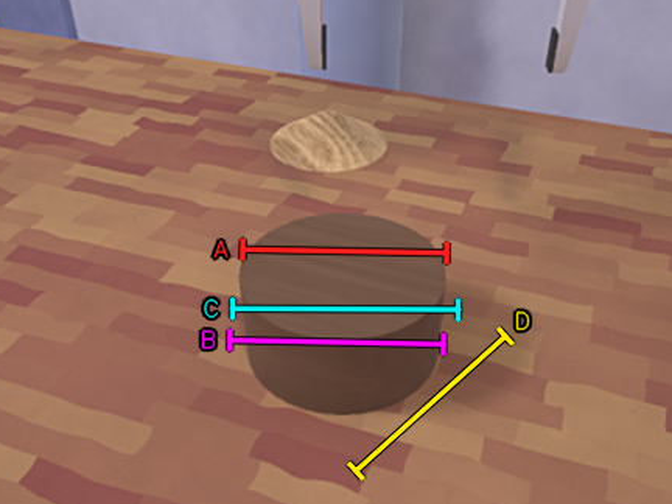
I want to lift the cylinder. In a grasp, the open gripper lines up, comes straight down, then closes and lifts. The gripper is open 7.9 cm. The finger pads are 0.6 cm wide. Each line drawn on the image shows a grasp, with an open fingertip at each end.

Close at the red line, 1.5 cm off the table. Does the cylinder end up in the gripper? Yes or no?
No
